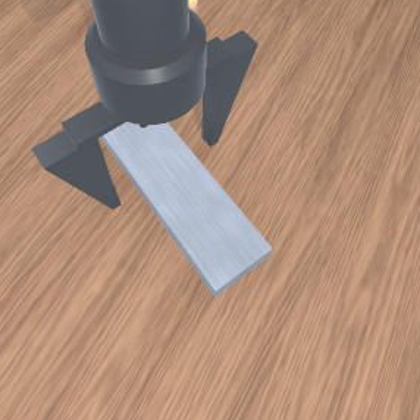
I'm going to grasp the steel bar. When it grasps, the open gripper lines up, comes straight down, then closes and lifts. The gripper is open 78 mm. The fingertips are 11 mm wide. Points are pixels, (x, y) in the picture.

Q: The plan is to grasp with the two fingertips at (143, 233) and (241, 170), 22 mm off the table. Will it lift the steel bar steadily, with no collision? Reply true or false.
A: false
